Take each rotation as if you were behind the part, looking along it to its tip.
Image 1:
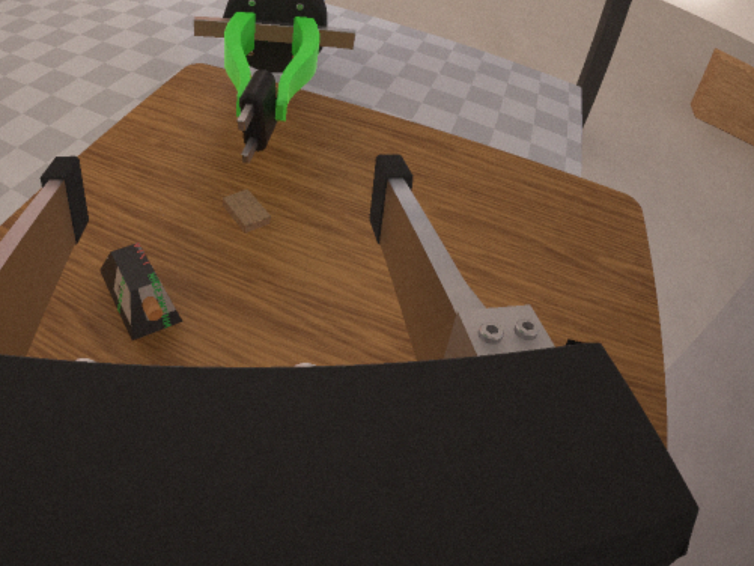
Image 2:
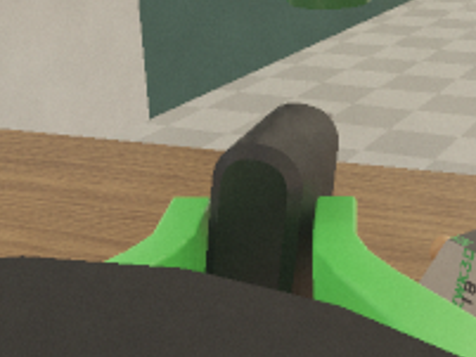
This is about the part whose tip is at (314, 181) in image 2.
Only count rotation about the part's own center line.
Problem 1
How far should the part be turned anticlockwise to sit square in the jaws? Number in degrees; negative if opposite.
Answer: 7
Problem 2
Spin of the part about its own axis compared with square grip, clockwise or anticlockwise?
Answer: clockwise
